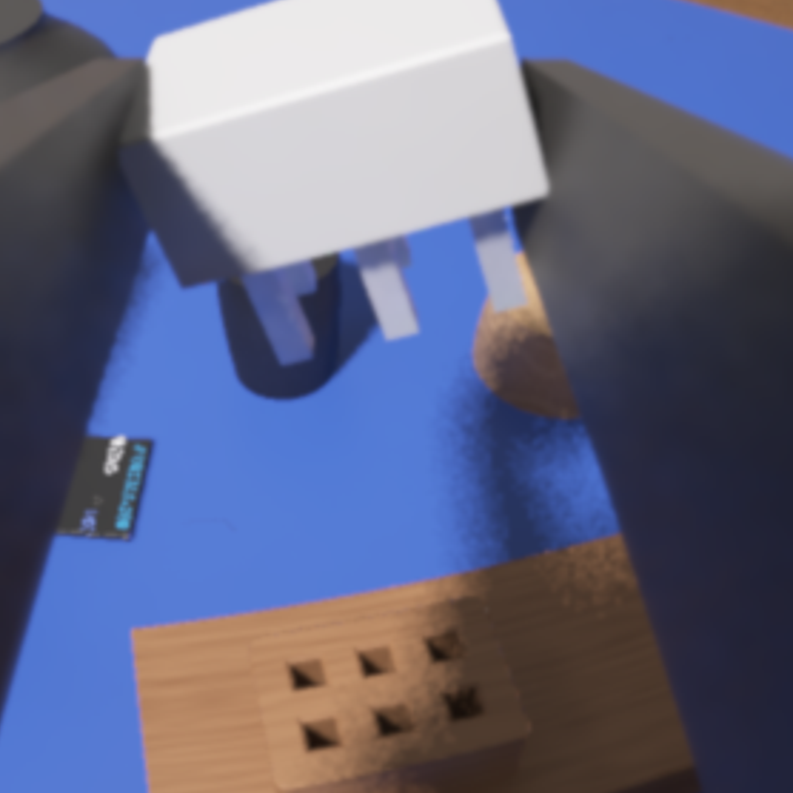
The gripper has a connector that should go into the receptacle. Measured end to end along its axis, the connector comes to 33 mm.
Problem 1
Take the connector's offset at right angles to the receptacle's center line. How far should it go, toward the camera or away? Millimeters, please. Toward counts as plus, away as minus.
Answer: +5.3 mm
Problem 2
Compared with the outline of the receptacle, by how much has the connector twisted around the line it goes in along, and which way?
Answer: Clockwise, 11°.
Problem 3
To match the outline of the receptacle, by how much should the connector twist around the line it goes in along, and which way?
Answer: Anticlockwise, 11°.
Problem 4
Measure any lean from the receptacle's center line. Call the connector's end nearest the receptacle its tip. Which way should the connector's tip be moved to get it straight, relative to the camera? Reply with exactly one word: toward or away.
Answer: away
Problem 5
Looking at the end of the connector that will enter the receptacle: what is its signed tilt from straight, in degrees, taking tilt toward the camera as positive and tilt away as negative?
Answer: 2°
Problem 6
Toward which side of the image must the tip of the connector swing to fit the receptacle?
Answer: Left
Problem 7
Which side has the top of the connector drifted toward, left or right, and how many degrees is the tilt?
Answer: Left, 16°
